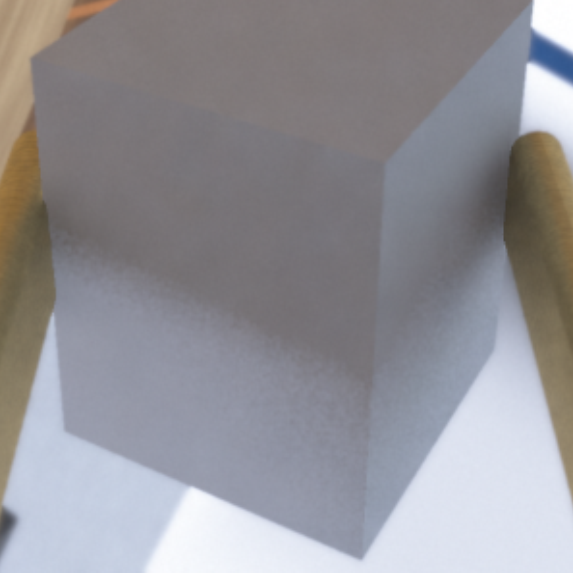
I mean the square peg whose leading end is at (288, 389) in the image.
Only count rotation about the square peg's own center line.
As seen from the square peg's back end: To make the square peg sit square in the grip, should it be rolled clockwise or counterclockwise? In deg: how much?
29° counterclockwise

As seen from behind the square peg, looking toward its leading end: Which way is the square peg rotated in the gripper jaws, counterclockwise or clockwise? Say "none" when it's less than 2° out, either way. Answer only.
Clockwise

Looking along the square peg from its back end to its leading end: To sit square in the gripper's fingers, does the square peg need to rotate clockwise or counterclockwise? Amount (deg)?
29° counterclockwise

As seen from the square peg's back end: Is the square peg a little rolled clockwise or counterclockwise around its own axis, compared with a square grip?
Clockwise

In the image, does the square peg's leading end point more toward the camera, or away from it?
Away
